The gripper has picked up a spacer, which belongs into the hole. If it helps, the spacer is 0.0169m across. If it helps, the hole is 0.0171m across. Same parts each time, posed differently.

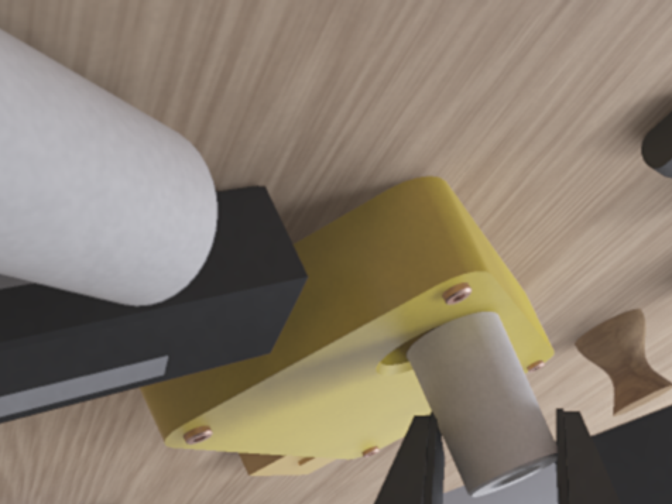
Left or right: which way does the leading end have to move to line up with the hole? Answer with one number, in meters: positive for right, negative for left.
-0.0045

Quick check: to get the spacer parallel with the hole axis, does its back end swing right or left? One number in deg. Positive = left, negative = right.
-2
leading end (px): (453, 337)

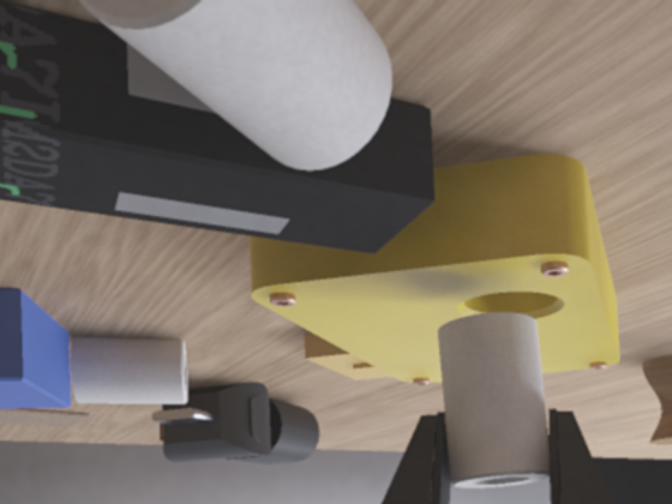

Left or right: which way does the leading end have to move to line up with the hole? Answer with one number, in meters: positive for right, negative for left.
+0.0043

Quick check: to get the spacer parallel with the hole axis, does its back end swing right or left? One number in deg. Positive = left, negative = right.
+3
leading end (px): (487, 328)

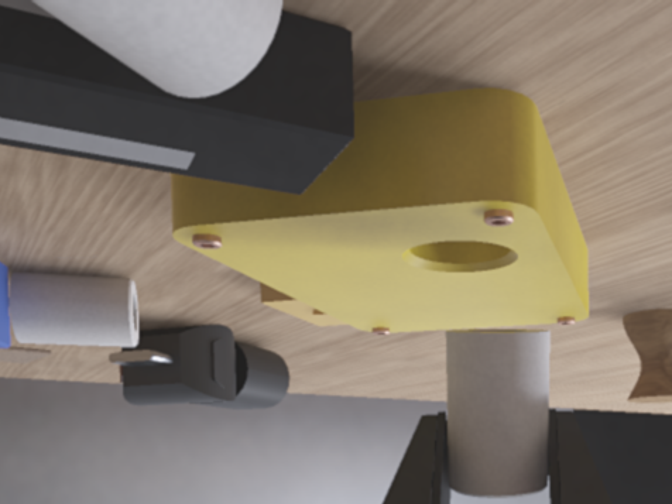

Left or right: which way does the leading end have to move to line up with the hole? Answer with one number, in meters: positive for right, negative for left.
-0.0059

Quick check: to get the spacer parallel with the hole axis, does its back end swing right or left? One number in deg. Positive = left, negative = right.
-1
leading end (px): (497, 330)

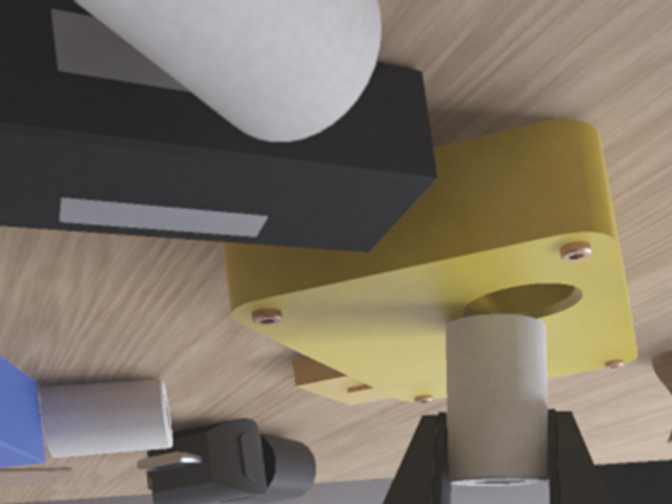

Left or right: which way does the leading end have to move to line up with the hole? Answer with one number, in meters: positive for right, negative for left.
+0.0051

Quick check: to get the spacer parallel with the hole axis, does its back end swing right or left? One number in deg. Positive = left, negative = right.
-7
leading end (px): (495, 327)

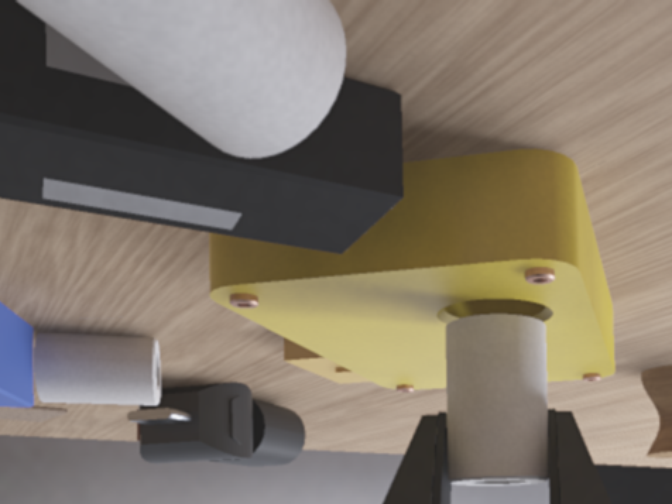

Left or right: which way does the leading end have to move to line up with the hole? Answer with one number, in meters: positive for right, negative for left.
0.0000

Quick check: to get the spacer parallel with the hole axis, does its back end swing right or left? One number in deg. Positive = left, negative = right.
0
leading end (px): (495, 327)

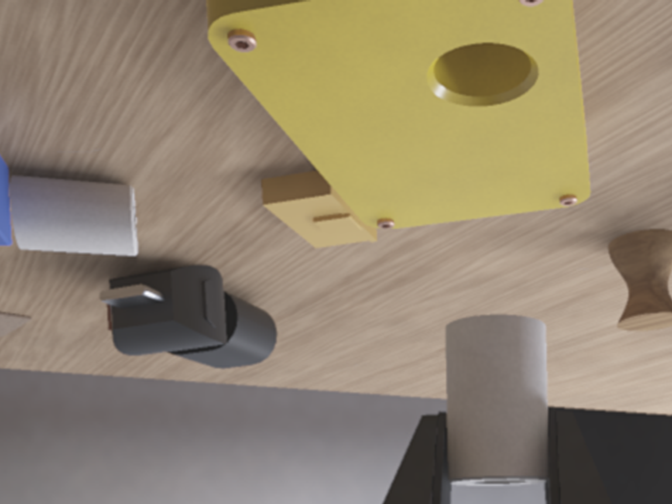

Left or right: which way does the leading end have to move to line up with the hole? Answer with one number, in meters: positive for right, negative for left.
+0.0010

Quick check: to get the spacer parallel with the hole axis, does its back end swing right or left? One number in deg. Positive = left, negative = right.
-3
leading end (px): (495, 327)

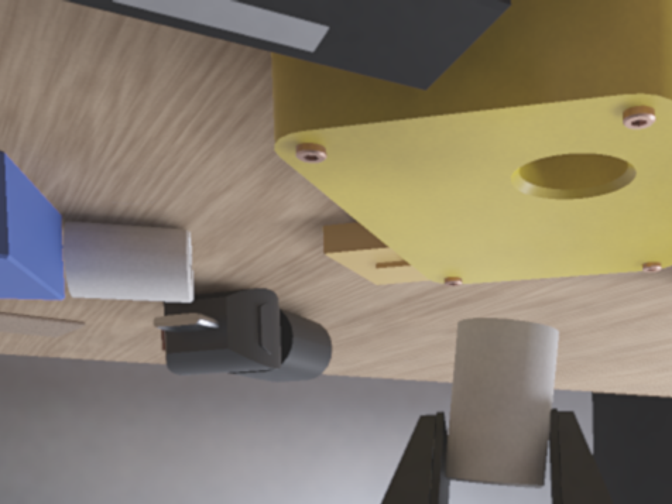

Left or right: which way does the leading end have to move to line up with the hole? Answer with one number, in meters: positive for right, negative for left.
+0.0111

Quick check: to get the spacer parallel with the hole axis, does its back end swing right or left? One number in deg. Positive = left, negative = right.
-7
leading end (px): (508, 328)

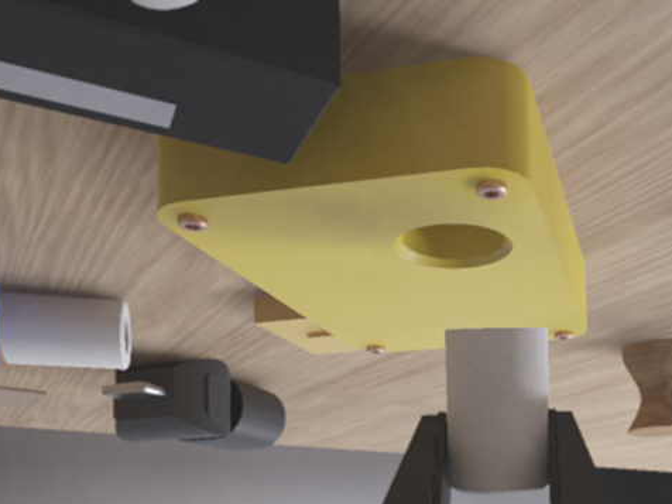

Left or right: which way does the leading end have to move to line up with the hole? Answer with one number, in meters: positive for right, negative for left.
-0.0067

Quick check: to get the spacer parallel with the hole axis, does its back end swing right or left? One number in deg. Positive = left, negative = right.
0
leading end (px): (496, 329)
